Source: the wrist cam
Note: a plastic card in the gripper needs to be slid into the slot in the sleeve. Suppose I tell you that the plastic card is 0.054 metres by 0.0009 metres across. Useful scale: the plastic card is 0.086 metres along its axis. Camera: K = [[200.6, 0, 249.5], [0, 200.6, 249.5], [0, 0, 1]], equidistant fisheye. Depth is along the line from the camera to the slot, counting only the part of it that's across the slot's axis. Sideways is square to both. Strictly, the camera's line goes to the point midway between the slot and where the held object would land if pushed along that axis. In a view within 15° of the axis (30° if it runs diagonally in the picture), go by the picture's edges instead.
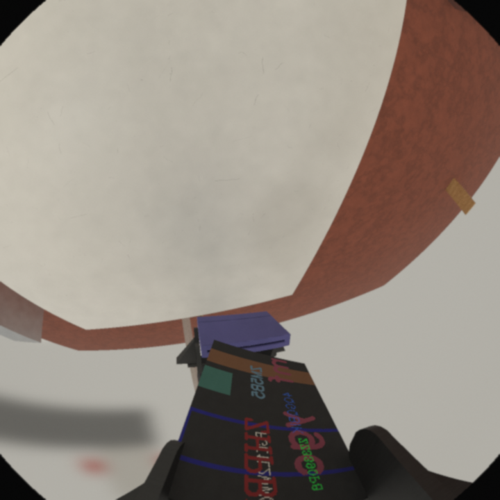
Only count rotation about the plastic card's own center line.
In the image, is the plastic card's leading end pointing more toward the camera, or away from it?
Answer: away
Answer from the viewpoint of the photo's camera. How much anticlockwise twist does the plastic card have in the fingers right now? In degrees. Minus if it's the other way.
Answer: -19
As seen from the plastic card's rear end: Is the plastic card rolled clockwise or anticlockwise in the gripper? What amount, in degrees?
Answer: 19° clockwise
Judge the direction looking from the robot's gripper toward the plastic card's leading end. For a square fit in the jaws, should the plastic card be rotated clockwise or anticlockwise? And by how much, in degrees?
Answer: 19° anticlockwise
